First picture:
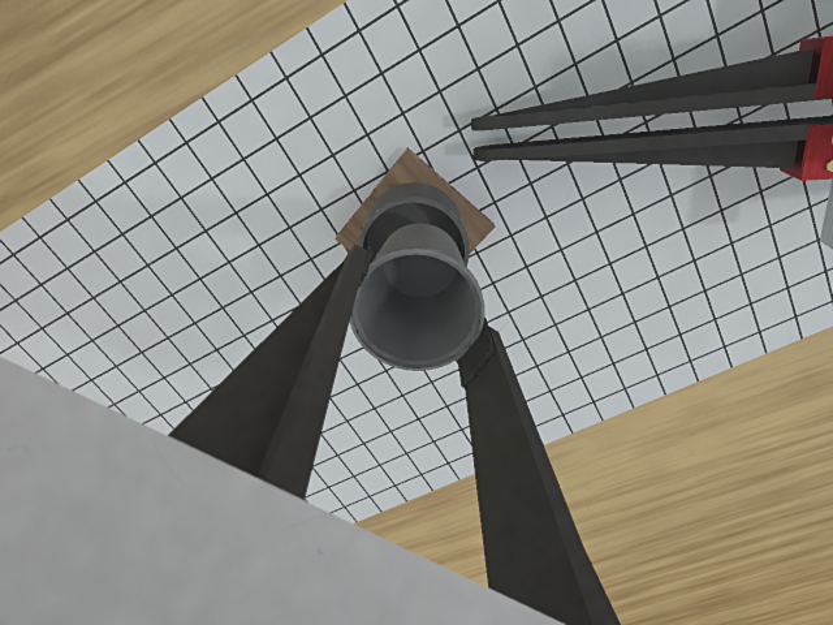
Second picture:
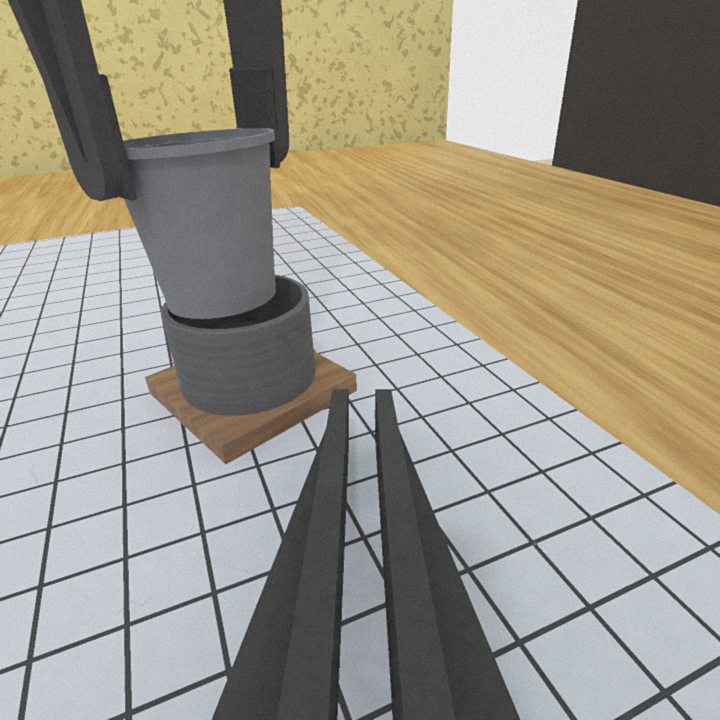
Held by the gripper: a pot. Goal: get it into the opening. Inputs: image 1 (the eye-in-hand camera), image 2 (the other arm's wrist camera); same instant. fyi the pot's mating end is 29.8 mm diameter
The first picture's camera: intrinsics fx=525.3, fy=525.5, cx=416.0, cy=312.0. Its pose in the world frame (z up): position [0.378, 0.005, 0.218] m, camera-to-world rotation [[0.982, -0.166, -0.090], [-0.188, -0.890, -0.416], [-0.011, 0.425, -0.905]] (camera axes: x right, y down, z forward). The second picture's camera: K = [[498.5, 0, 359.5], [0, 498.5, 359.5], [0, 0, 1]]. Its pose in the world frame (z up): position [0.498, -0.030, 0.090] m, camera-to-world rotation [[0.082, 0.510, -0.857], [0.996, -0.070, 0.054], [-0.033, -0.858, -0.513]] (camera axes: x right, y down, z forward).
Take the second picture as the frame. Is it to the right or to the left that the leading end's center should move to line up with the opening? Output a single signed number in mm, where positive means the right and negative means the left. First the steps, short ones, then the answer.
Leading end at (222,296), opening at (236,298)
Gap along the axis ≈ 1.7 mm
Pushed straight in, it lands at (223,302)
Its miss has a component of 12.8 px to the left
Scale that way ≈ 3.59 px/mm
Offset = 12.8 / 3.59 = 3.6 mm
Final answer: 3.6

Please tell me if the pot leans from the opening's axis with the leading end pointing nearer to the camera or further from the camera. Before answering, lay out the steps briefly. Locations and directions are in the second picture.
If it were straight, the pot would be seen about 68° from end-on
It's seen about 70° from end-on
Its rear end leans 70 - 68 = 2° further from the camera, so its leading end points nearer to the camera
Final answer: Nearer
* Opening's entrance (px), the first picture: (413,253)
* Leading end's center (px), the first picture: (420,262)
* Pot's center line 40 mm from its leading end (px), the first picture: (416,311)
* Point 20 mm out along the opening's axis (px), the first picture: (412,272)
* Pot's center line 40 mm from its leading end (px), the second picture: (189,143)
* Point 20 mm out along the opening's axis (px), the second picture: (224,229)
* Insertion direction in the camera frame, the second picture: [0.03, 0.86, 0.51]
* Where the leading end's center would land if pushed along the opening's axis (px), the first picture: (420,260)
